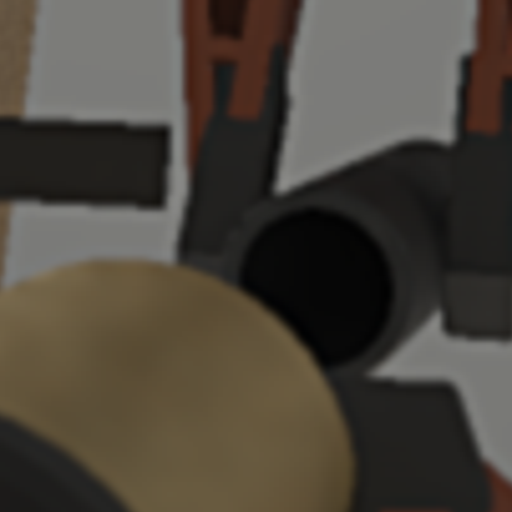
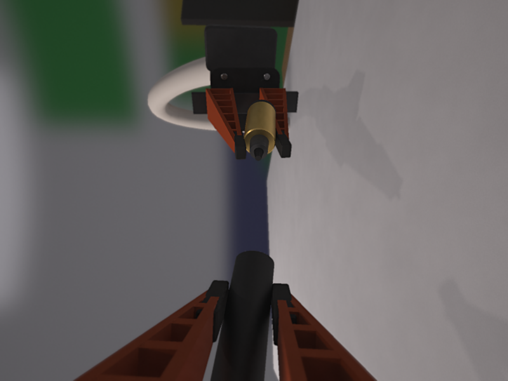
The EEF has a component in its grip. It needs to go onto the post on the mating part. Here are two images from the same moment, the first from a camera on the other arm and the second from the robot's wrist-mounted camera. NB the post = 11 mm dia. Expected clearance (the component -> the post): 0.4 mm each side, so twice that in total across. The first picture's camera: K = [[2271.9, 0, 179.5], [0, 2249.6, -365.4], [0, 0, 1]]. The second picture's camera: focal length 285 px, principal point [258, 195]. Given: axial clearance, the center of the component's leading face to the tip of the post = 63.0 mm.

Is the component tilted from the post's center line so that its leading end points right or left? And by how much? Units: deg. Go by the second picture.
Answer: right, 4°
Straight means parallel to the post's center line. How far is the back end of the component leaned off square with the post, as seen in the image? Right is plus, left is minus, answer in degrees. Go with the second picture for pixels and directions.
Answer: -4°
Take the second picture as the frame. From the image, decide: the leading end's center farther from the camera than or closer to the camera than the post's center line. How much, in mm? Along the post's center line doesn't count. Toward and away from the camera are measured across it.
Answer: farther, 1 mm
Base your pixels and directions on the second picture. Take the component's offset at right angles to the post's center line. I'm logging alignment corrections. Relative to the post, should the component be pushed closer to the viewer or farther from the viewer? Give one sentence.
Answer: It should be pushed closer to the viewer.
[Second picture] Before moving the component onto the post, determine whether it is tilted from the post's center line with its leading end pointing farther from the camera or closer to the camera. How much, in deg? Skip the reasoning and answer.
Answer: farther, 1°
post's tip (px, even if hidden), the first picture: [190, 425]
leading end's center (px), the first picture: [315, 288]
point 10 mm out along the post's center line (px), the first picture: [224, 389]
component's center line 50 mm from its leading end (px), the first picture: [416, 220]
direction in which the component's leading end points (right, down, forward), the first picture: [-0.25, -0.15, -0.96]
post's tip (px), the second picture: [258, 158]
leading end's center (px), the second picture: [254, 262]
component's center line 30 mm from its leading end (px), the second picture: [242, 348]
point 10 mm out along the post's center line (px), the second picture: [257, 170]
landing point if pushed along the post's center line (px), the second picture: [261, 160]
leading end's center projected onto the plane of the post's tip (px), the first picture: [154, 455]
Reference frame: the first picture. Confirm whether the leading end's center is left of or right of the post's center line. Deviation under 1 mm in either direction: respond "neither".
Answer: left
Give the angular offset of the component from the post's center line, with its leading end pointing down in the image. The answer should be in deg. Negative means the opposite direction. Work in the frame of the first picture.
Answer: 0
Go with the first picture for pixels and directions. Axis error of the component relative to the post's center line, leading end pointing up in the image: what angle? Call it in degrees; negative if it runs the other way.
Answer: 0
